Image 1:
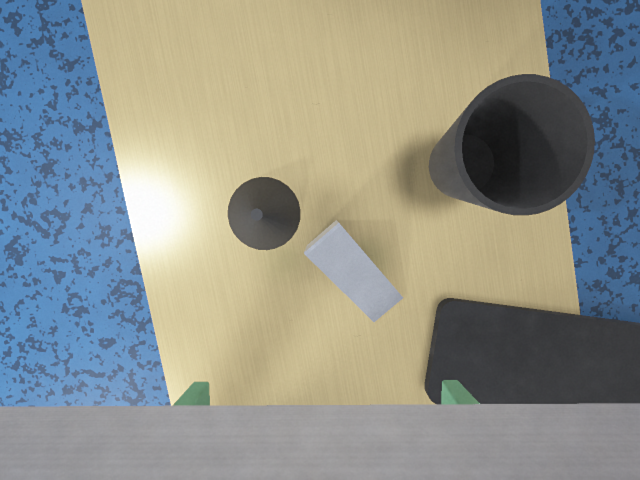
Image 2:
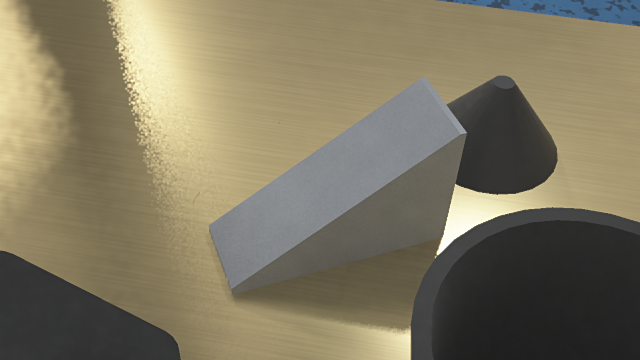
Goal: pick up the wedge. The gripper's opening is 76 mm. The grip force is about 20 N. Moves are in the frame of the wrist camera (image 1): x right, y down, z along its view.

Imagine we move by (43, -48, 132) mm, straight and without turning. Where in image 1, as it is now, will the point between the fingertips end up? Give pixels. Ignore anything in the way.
(386, 246)

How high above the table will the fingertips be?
12 mm

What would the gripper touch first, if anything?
The wedge
